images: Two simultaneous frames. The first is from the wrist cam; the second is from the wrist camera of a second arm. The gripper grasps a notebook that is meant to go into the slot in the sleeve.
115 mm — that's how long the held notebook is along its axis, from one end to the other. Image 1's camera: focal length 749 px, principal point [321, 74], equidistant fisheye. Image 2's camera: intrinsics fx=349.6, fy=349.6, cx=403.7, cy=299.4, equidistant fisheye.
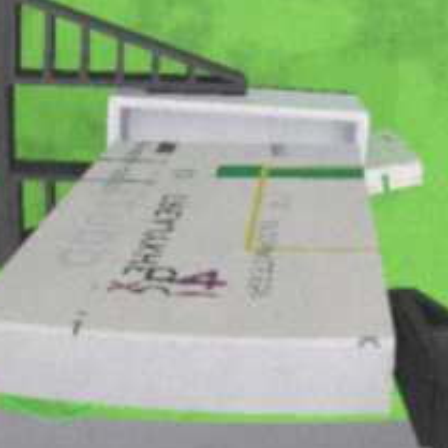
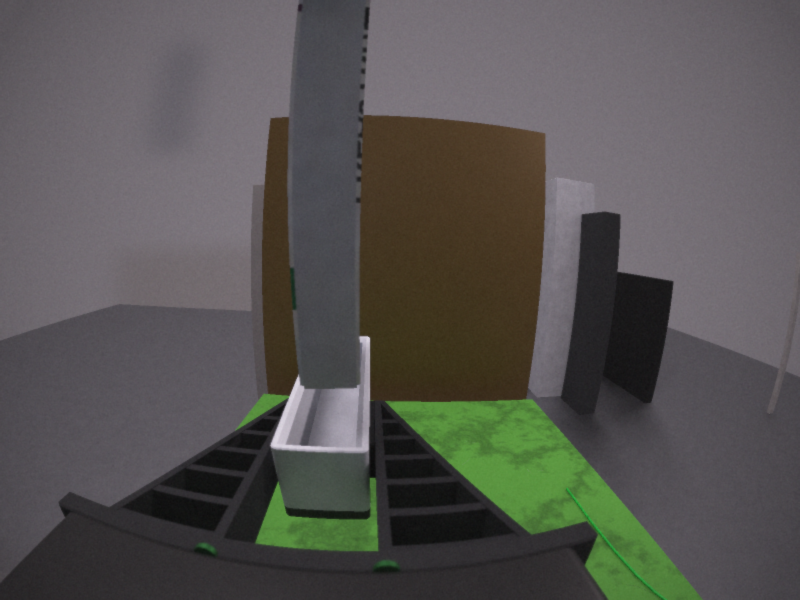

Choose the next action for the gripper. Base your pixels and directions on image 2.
Tilt the notebook's back end 5° away from the viewer, pivoting on its tip. Twist it 5° clockwise, as seen from its back end. Then push it straight in.

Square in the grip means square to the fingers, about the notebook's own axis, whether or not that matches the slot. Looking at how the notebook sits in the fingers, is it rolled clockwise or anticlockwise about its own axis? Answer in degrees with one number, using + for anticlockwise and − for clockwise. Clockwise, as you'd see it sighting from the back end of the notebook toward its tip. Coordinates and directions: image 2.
0
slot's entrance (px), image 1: [236, 144]
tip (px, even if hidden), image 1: [236, 166]
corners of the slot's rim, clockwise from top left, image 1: [118, 107], [358, 122], [352, 179], [117, 165]
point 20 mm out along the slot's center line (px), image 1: [235, 163]
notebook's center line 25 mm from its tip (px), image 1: [226, 194]
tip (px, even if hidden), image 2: [333, 328]
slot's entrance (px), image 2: [333, 377]
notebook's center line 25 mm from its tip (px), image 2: [331, 261]
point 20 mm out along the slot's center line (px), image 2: [331, 328]
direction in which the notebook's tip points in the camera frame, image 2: [-0.04, 0.94, 0.34]
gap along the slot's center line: 20 mm
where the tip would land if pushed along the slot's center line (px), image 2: [335, 376]
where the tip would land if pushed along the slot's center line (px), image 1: [237, 147]

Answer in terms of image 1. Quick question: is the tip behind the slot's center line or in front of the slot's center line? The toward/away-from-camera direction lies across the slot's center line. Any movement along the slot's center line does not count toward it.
behind

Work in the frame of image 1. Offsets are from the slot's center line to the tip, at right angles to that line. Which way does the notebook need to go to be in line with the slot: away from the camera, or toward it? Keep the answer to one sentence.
It needs to go toward the camera.
